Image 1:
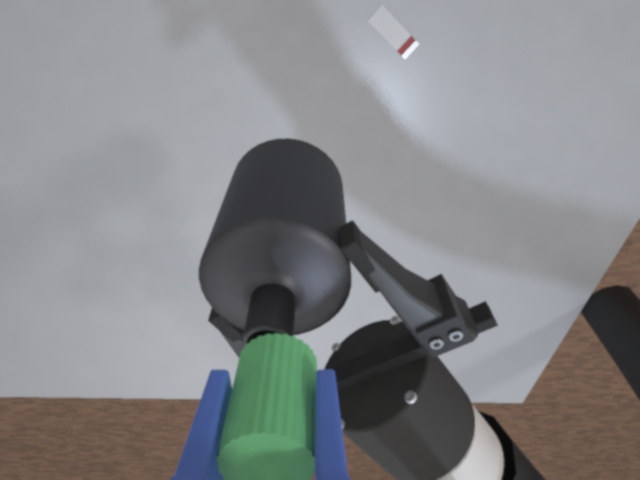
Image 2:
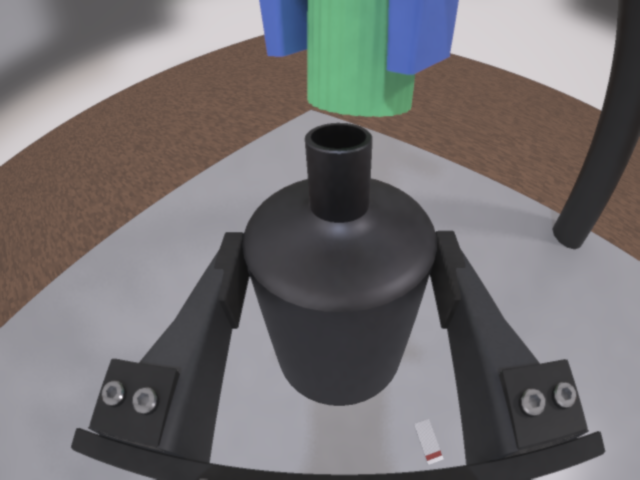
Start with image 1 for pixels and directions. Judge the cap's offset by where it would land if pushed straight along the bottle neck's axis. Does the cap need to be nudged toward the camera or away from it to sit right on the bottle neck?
Away from it

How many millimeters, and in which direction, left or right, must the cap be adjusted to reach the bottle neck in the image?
3.8 mm, left

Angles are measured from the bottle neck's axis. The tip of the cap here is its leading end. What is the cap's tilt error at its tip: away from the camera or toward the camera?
The tip is off by 6° away from the camera.

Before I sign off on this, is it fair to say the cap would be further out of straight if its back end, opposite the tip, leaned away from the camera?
No

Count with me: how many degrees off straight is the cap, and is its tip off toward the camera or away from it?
6 degrees, away from the camera.
